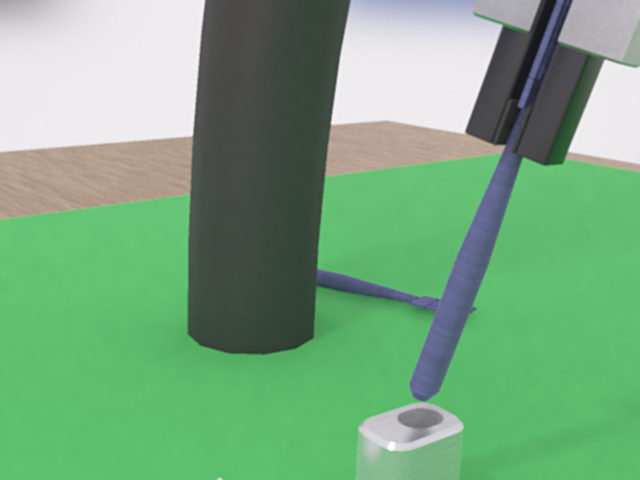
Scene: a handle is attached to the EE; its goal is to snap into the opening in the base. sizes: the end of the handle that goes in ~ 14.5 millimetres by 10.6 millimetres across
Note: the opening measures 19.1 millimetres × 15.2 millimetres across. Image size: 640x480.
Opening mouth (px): (420, 418)
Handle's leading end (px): (421, 396)
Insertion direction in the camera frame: [-0.04, 0.96, 0.26]
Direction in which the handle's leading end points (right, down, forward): [-0.29, 0.91, 0.31]
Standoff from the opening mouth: 7.9 mm
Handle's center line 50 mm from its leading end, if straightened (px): (429, 273)
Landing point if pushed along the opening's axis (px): (419, 414)
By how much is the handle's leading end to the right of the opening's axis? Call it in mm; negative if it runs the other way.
-0.4
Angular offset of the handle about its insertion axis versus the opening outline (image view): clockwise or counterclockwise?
counterclockwise
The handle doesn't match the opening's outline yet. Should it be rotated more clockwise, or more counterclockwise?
It should be rotated more clockwise.
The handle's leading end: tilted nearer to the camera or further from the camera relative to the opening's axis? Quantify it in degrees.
Further, 1 deg
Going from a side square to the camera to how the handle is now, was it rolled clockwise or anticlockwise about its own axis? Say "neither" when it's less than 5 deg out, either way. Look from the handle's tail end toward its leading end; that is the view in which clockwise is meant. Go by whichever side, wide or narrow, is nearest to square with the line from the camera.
Clockwise
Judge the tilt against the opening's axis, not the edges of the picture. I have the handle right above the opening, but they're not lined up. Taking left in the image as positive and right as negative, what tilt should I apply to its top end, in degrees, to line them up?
15°
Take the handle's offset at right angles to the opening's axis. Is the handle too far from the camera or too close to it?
Too far from the camera, by 2.9 mm.
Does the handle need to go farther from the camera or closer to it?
Closer to the camera, by 2.9 mm.
